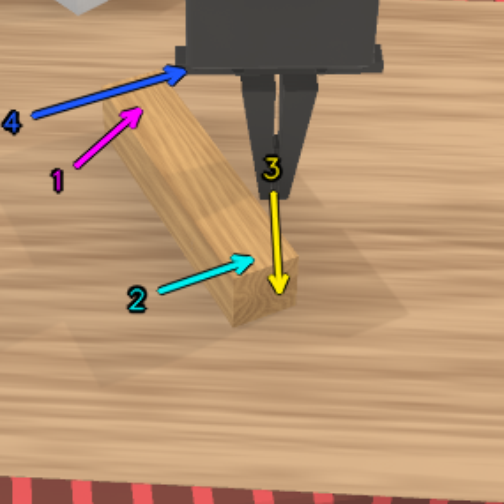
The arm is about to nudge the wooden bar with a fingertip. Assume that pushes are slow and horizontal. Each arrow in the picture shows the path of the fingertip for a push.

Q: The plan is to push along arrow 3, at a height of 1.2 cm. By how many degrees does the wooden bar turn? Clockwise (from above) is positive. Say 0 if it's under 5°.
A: 10
